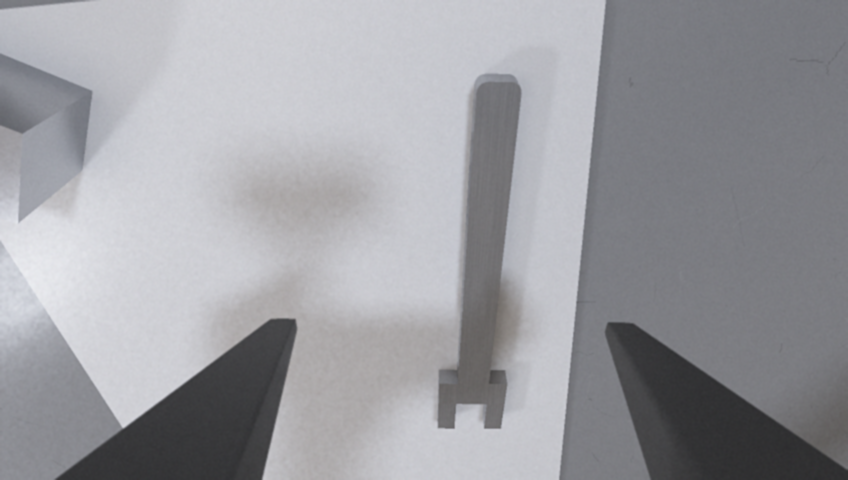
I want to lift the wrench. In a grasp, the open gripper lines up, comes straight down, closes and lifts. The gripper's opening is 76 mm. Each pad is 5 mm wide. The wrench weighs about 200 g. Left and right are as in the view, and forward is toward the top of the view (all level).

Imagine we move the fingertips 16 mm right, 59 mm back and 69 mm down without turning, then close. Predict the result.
The fingers miss it, and close on air.
